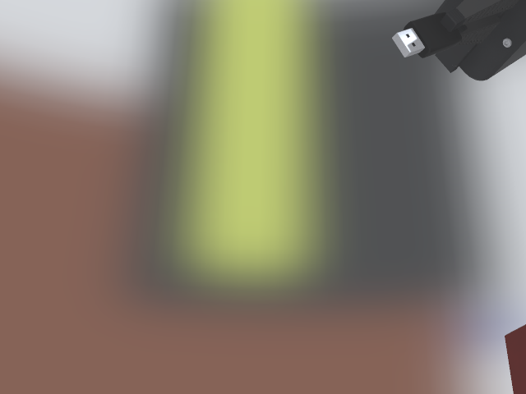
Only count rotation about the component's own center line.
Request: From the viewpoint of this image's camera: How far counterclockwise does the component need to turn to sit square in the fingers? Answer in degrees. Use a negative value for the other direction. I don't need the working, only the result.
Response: 5

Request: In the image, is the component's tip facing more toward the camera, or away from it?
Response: Toward

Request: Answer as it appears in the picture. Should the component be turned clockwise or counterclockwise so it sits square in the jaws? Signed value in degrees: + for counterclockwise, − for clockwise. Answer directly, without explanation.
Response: 5
